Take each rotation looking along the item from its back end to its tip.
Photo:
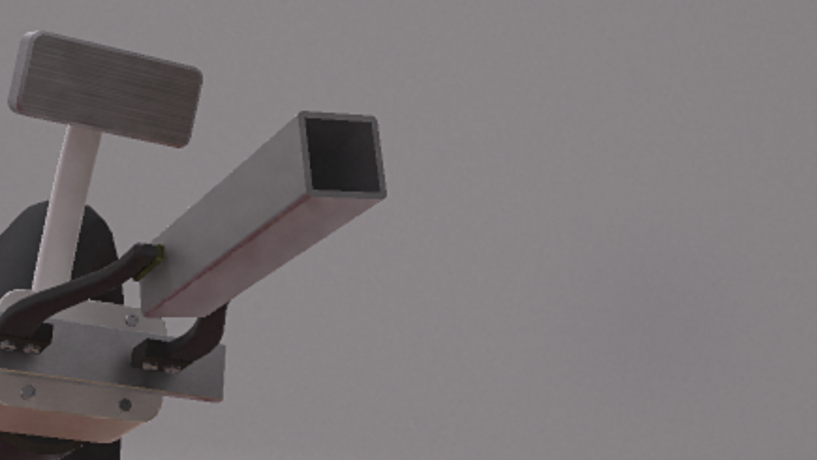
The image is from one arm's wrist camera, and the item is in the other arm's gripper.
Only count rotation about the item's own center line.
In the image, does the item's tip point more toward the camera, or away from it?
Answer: toward
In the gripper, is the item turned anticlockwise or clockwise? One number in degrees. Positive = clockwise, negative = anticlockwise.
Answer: 9
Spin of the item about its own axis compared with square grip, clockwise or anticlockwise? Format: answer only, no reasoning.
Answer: clockwise
